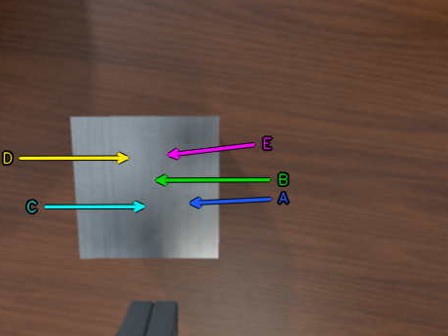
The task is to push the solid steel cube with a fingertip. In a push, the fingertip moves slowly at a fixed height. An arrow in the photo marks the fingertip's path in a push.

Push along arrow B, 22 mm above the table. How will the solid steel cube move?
It slides along with almost no turn.
